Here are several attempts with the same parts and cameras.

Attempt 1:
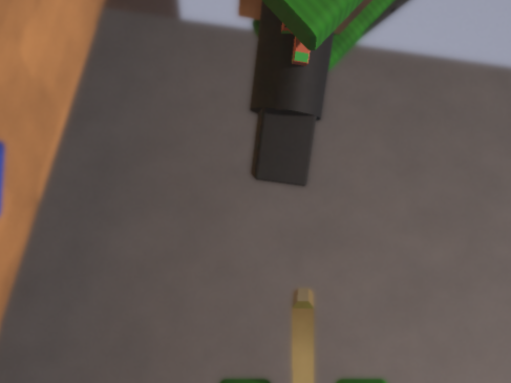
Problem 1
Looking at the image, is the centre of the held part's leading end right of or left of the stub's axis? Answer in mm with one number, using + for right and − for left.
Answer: -4
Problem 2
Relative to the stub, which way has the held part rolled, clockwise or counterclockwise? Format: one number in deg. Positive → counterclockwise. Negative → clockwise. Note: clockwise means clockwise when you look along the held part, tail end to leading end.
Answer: 8
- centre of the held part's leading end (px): (276, 180)
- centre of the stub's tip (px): (303, 294)
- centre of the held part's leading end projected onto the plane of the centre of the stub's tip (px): (277, 293)

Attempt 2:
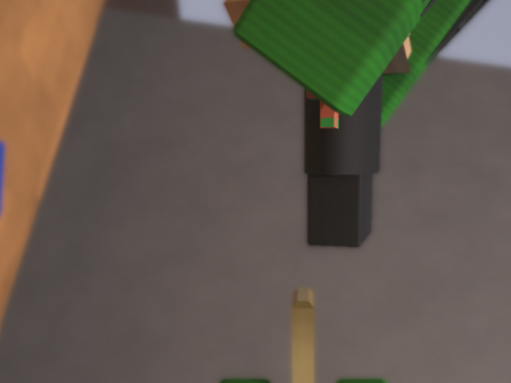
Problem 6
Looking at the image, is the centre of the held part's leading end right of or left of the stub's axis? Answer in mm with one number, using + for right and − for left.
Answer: 6
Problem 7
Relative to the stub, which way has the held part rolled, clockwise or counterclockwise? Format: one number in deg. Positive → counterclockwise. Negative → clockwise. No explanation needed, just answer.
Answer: -14
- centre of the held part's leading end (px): (341, 239)
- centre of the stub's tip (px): (303, 294)
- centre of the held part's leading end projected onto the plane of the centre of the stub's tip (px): (340, 299)

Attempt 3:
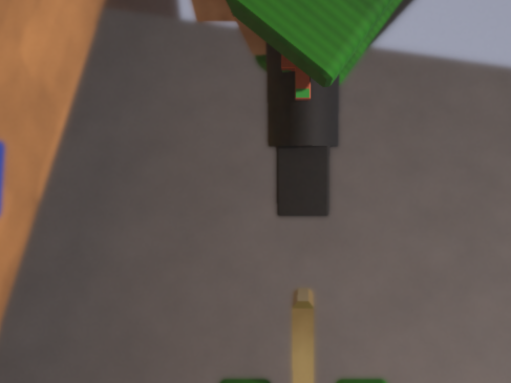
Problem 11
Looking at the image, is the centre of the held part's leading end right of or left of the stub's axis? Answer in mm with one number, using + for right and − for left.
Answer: 0
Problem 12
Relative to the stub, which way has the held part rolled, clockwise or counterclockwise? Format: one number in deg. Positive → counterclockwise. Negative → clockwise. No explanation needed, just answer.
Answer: 0
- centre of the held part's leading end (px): (303, 211)
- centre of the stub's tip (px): (303, 294)
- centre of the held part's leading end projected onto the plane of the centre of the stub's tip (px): (303, 294)
